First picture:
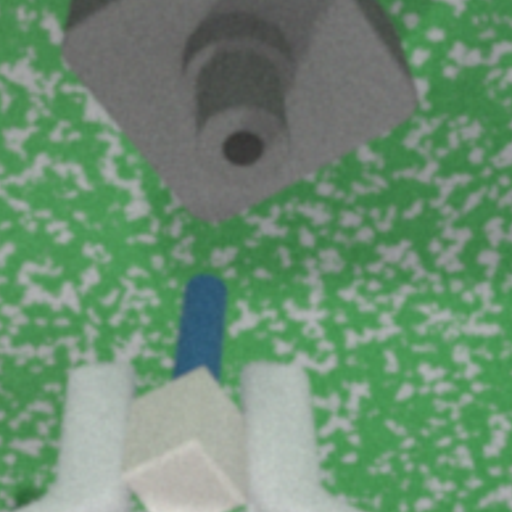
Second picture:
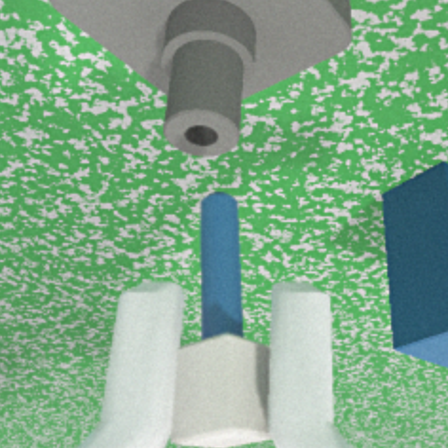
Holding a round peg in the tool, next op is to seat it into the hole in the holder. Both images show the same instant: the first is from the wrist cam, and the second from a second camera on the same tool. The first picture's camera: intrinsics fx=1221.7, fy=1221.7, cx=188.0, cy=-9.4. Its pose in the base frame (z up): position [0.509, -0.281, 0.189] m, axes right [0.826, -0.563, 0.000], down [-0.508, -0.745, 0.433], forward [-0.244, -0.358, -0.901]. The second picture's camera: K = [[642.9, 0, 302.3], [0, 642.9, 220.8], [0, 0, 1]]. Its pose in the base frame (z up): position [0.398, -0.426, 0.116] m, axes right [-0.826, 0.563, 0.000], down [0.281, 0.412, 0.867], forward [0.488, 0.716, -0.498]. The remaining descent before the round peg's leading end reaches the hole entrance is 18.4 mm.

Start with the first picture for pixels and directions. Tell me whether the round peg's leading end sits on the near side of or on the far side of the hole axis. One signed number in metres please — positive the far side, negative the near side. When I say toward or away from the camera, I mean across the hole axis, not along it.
0.0088

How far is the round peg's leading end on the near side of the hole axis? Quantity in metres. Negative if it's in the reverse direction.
-0.0088

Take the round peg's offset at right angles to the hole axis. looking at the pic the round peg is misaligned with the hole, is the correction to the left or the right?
to the right

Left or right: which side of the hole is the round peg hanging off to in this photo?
left

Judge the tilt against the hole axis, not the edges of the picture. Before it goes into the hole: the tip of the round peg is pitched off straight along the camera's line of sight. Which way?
Away from the lens

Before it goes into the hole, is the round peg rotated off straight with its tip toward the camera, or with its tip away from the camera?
It's rotated with its tip away from the camera.

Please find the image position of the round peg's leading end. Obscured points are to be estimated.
(206, 288)

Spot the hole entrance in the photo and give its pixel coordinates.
(243, 149)

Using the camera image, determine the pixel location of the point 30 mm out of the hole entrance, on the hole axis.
(253, 291)

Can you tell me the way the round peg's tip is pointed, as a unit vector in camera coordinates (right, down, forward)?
[0.08, -0.38, 0.92]

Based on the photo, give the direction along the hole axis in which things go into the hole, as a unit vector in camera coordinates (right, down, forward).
[0.00, -0.43, 0.90]

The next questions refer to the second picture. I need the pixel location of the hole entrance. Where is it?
(201, 135)

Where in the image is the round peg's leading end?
(218, 197)

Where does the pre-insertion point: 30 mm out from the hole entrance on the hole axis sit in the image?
(185, 294)

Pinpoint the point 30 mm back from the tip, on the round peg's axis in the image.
(224, 404)

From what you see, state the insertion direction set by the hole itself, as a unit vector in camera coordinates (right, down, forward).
[0.00, -0.87, 0.50]

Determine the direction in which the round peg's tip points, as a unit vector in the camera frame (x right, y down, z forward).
[-0.08, -0.89, 0.44]

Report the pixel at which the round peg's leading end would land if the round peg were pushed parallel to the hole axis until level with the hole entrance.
(226, 101)

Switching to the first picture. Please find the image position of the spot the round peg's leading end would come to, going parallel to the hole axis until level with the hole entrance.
(204, 203)

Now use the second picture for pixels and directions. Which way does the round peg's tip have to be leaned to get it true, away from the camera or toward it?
Away

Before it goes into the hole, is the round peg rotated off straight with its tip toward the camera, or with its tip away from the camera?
It's rotated with its tip toward the camera.
